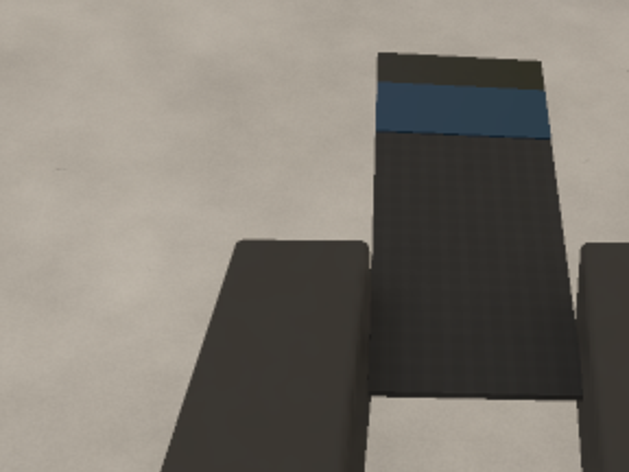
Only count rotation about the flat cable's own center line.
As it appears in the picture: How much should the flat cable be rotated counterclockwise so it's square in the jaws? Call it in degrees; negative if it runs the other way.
+5
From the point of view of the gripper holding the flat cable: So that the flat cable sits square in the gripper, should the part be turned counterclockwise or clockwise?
counterclockwise
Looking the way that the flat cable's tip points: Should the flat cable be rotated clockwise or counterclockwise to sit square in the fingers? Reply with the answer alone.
counterclockwise
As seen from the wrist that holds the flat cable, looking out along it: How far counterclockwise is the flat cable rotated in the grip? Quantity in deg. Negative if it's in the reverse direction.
-5
